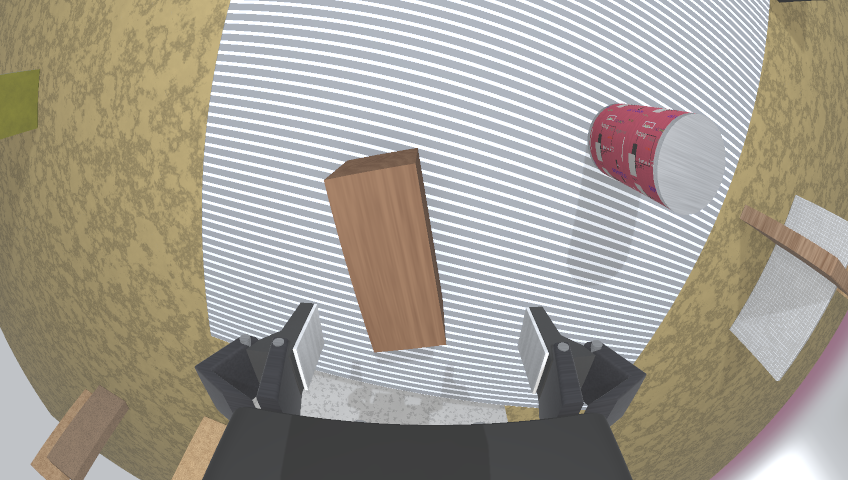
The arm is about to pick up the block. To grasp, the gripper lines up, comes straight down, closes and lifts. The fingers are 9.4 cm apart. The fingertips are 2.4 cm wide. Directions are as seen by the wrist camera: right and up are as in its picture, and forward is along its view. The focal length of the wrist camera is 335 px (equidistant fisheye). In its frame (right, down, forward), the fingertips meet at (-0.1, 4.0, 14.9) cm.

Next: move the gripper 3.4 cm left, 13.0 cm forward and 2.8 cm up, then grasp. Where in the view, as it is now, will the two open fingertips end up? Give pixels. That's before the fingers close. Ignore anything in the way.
(328, 253) and (438, 255)

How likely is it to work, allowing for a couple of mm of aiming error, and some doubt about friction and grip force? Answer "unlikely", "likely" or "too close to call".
too close to call
